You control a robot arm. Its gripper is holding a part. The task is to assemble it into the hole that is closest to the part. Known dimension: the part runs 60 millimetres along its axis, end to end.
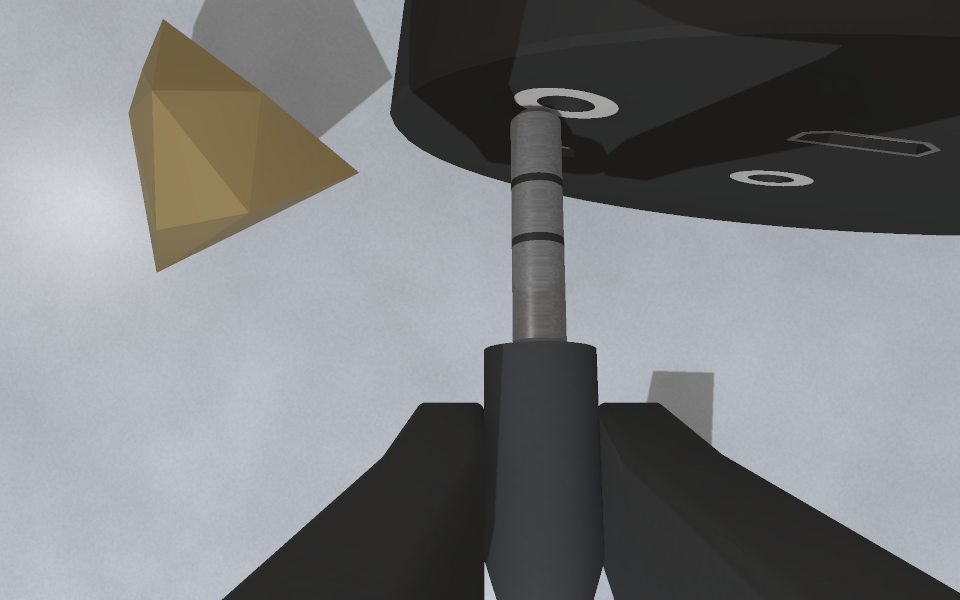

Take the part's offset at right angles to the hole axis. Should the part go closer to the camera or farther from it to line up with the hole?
Closer

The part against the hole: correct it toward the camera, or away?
toward the camera
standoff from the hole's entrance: 0.8 mm

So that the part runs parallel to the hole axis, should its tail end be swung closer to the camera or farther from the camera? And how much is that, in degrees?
farther, 14.7°

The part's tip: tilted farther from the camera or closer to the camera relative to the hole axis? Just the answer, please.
farther

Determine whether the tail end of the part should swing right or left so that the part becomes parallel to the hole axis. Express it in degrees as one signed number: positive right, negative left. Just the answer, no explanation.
-8.4
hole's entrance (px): (565, 103)
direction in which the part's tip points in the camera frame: [0.00, -0.97, 0.23]
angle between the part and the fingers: 68.0°
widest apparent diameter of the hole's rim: 58 px
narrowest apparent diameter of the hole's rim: 15 px
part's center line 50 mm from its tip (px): (543, 529)
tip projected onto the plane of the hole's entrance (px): (536, 110)
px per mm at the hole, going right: 8.4
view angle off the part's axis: 62.0°
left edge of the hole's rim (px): (536, 100)

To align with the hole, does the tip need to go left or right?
right
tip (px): (535, 116)
